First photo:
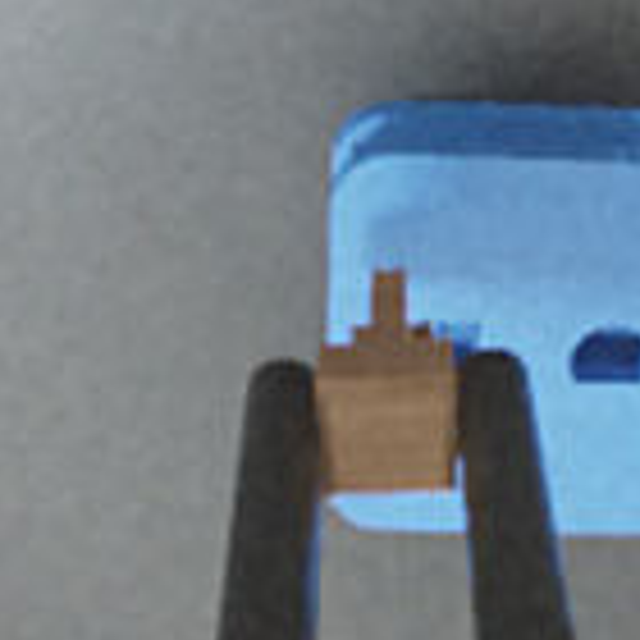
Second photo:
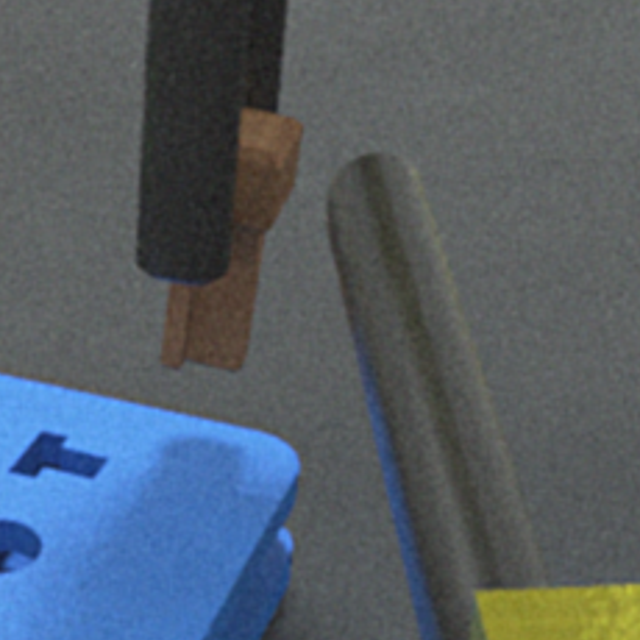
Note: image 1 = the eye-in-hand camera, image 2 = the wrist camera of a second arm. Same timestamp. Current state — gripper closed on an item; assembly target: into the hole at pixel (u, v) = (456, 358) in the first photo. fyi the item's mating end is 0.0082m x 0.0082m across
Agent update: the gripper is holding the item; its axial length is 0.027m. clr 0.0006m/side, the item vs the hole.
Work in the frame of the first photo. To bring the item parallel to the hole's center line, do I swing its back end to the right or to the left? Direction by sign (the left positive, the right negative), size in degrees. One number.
-1.0

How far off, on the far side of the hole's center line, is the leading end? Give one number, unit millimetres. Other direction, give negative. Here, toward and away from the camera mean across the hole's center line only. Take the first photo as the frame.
-14

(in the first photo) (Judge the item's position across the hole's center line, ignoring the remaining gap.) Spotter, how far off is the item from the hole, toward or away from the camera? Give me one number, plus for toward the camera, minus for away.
+14 mm

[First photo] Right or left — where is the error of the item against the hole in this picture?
Left

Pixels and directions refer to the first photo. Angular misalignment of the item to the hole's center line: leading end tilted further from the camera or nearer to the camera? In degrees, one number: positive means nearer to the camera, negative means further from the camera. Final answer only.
-4.4
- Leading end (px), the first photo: (390, 303)
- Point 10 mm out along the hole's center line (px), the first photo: (460, 408)
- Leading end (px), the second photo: (205, 360)
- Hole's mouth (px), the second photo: (62, 459)
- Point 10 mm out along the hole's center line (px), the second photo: (62, 381)
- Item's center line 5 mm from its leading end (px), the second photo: (211, 319)
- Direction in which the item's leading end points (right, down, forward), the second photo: [-0.06, 0.86, 0.51]
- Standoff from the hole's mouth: 12 mm
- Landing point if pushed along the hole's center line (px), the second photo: (201, 450)
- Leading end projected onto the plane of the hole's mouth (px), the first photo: (388, 250)

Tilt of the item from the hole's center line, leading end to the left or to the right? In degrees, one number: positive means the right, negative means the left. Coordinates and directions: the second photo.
-4.5
